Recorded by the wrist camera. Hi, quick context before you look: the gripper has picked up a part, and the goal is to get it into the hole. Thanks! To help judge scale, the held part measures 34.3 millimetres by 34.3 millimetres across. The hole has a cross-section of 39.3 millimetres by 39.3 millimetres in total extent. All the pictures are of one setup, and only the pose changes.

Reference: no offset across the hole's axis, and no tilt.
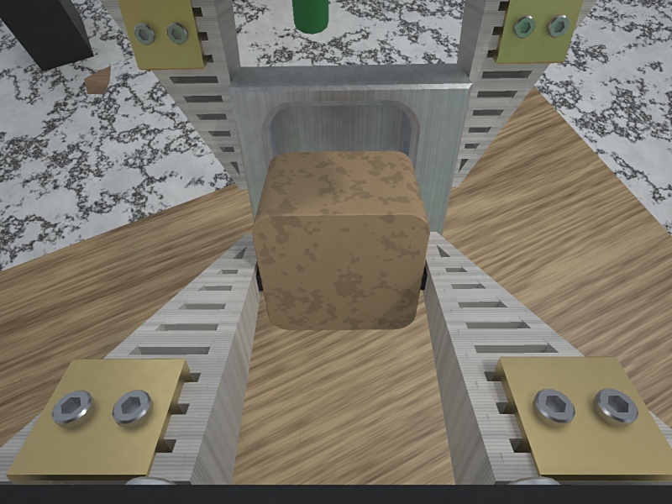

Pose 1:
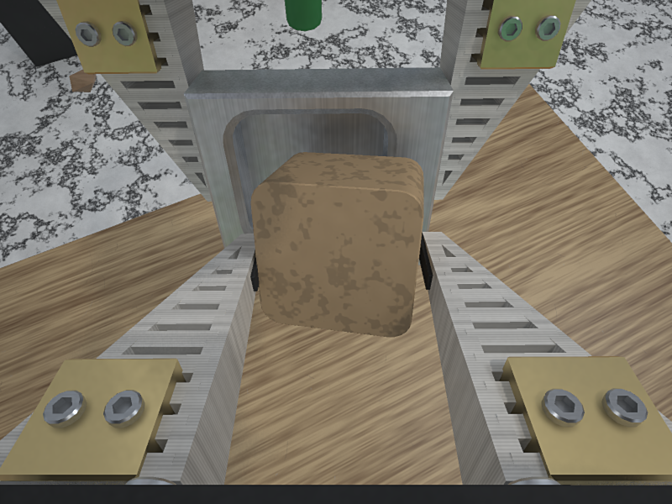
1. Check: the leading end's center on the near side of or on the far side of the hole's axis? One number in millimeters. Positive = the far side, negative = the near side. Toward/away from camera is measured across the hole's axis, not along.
4.3
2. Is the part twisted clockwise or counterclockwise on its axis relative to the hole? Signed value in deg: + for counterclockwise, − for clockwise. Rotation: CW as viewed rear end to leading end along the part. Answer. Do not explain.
0.3
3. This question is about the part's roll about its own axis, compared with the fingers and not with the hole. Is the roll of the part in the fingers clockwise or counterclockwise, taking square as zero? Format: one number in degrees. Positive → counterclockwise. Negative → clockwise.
-1.3
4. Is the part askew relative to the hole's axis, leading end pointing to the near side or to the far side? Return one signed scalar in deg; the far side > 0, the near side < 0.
13.9
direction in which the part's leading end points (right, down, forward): [0.19, -0.45, 0.87]

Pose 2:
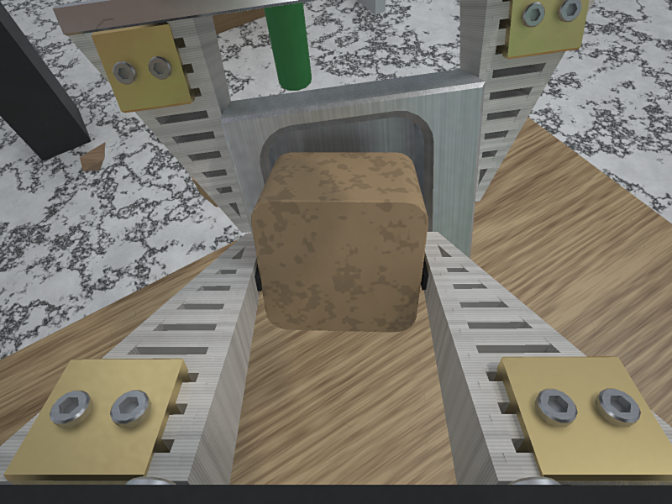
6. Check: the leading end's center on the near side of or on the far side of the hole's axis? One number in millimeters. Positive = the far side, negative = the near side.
2.0
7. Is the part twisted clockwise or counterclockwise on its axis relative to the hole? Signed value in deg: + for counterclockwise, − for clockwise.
-5.6
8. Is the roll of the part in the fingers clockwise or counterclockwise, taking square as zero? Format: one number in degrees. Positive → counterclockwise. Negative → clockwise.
0.2
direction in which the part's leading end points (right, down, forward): [0.05, -0.57, 0.82]
